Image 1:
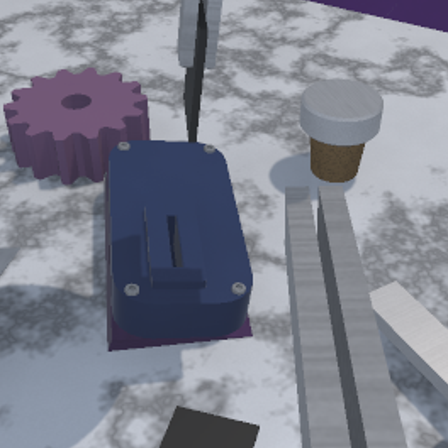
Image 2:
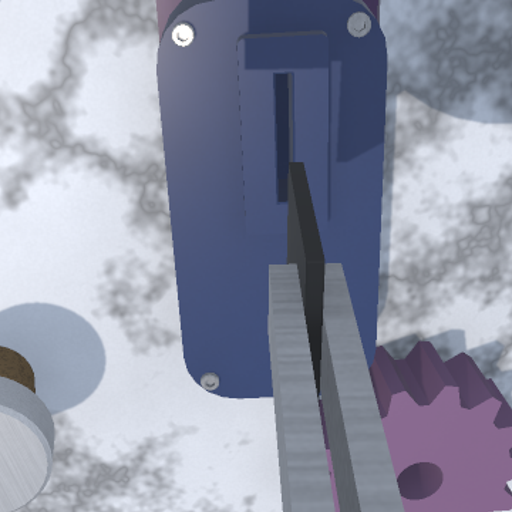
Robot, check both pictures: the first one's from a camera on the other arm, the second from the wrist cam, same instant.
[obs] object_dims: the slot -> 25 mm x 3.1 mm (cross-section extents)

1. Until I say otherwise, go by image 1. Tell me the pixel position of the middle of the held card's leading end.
x=189, y=119

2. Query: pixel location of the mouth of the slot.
x=174, y=239

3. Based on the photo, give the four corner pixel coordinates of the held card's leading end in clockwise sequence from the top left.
x=183, y=97, x=190, y=98, x=196, y=143, x=188, y=143

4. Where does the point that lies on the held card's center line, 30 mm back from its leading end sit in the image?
x=199, y=16

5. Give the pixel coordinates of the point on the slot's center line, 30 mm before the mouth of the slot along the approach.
x=181, y=160

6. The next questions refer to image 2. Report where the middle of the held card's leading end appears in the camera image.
x=294, y=239

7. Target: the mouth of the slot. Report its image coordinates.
x=284, y=140

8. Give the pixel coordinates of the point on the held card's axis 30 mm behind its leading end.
x=311, y=345

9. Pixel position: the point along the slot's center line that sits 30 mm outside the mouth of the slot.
x=295, y=201

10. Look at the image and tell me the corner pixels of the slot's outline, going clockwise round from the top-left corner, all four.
x=275, y=74, x=292, y=73, x=294, y=201, x=278, y=202

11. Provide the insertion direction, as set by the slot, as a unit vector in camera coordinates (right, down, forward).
[0.00, -0.52, 0.85]

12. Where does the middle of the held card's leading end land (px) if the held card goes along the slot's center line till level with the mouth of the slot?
x=279, y=144

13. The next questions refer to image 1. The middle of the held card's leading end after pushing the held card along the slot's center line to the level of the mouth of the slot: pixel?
x=177, y=238

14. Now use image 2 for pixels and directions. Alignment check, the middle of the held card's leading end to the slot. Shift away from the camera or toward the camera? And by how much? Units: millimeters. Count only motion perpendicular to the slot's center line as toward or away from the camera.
toward, 0.4 mm

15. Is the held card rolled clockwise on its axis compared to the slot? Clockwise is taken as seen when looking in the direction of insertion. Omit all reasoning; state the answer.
yes

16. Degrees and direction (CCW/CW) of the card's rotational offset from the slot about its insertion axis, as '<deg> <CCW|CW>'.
2 CW
